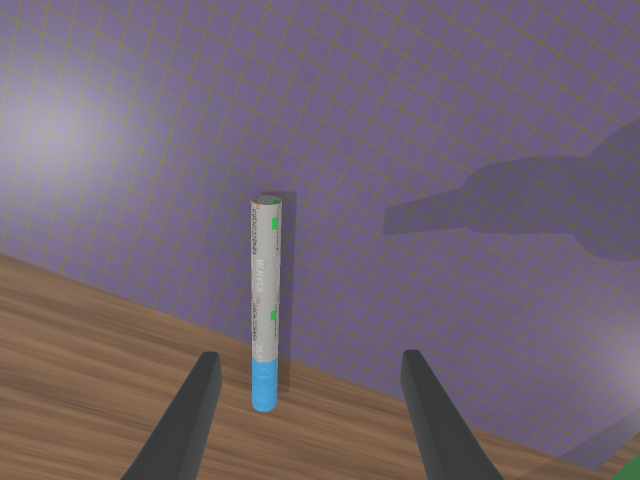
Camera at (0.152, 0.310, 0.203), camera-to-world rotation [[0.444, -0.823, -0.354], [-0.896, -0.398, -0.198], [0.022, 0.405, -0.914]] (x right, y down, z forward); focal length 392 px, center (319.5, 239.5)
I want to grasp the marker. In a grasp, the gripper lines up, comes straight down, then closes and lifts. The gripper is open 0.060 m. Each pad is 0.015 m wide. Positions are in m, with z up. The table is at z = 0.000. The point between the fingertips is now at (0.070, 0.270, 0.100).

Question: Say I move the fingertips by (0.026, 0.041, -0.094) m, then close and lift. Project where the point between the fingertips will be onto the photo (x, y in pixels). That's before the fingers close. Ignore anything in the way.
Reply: (259, 173)

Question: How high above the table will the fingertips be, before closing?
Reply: 0.007 m

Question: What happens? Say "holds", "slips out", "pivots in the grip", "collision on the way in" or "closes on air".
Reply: closes on air
